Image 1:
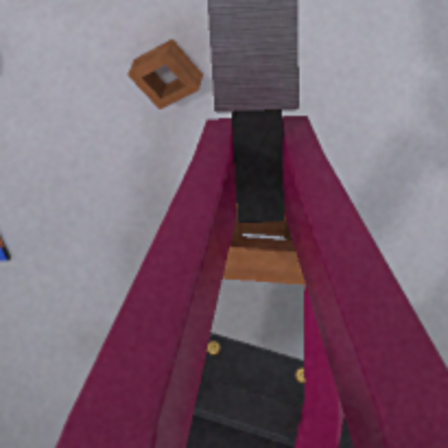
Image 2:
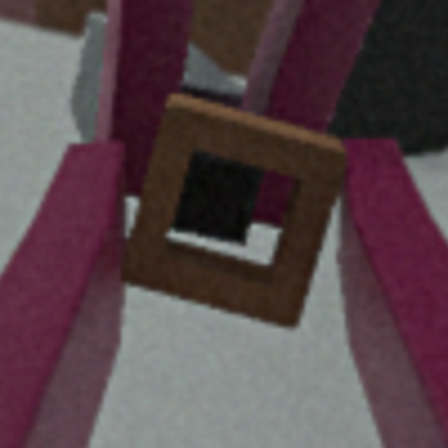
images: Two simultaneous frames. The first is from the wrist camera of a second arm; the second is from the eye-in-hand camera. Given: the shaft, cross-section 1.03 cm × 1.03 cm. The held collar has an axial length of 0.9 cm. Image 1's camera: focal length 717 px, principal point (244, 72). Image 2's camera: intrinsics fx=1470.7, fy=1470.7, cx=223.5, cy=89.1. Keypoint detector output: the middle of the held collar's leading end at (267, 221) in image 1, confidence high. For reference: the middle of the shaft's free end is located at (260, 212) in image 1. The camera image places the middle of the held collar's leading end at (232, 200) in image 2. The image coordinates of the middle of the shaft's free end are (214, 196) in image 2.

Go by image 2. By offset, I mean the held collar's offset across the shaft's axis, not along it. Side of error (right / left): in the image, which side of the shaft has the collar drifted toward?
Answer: Right
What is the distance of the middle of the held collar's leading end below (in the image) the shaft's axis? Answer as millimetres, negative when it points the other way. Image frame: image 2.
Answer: 0.0
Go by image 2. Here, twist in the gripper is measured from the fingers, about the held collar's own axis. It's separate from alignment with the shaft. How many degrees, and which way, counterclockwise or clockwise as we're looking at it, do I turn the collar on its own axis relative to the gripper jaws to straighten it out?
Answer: 16 degrees counterclockwise
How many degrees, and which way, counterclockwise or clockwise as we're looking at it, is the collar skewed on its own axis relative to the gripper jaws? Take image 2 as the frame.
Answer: 16 degrees clockwise
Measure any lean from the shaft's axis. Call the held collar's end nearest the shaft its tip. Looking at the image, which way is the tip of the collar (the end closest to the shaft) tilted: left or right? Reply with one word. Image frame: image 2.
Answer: right
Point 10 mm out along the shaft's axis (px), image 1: (261, 246)
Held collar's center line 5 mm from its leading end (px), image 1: (264, 237)
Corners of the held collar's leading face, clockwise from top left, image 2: (170, 90), (343, 139), (293, 307), (122, 260)
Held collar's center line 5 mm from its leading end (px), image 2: (232, 209)
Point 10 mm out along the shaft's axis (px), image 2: (229, 217)
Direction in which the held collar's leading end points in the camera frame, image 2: [0.00, -0.12, 0.99]
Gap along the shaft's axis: 2.3 mm
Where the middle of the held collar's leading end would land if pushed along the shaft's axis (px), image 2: (228, 195)
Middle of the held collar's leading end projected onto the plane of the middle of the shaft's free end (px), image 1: (267, 212)
